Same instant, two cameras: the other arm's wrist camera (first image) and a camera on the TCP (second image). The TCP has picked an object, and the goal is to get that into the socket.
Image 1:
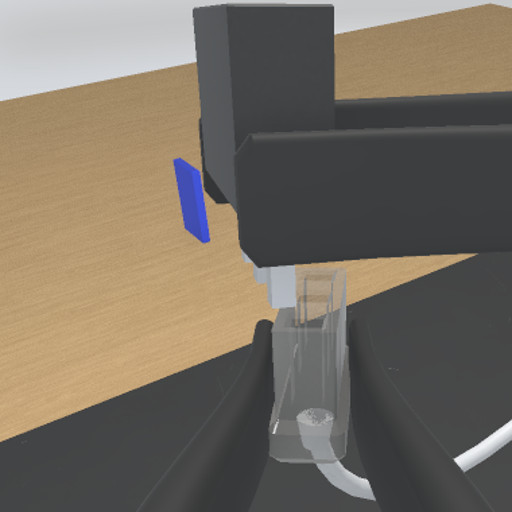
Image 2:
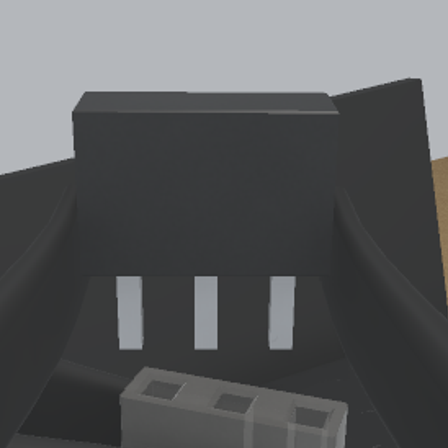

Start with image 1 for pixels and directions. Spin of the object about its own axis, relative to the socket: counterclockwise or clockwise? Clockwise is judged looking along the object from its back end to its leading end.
counterclockwise

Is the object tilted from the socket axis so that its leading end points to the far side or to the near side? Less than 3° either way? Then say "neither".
neither

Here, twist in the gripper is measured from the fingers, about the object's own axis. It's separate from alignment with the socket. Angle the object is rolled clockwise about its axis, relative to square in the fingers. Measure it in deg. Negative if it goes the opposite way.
0

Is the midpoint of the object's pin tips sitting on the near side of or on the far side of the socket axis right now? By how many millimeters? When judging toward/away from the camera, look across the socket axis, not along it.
near side, 6.1 mm

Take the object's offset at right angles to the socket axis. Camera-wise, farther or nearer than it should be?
Nearer
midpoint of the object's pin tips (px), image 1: (266, 279)
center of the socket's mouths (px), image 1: (313, 295)
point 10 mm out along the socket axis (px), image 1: (312, 239)
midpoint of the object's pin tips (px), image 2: (205, 343)
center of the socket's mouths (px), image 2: (233, 399)
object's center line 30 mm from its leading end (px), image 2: (206, 164)
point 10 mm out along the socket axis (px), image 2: (234, 342)
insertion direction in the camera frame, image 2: [-0.02, 0.92, 0.38]
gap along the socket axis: 5.1 mm
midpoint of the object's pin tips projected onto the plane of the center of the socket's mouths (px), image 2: (205, 371)
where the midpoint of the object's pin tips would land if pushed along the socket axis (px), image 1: (267, 308)
